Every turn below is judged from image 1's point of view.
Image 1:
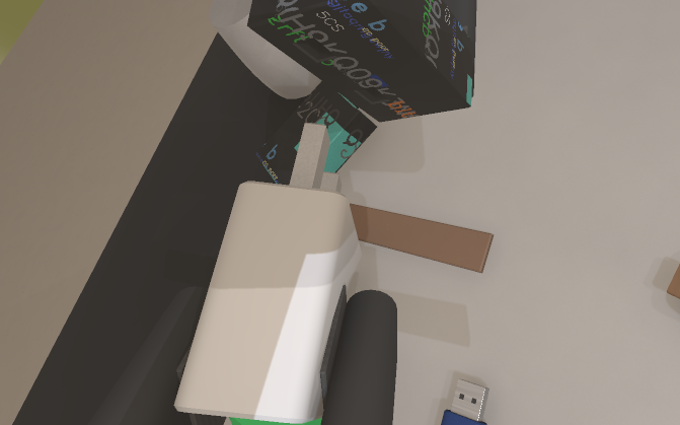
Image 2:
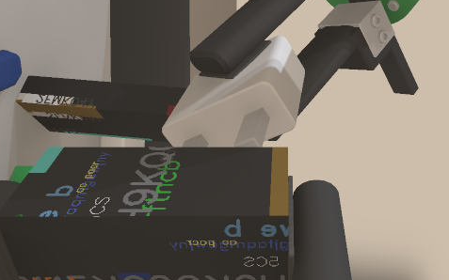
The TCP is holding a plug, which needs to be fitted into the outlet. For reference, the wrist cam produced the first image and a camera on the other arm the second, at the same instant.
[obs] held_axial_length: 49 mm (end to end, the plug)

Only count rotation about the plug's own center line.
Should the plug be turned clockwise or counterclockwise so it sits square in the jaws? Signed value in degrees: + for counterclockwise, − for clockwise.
2
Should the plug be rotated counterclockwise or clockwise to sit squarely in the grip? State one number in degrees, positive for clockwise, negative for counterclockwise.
-2
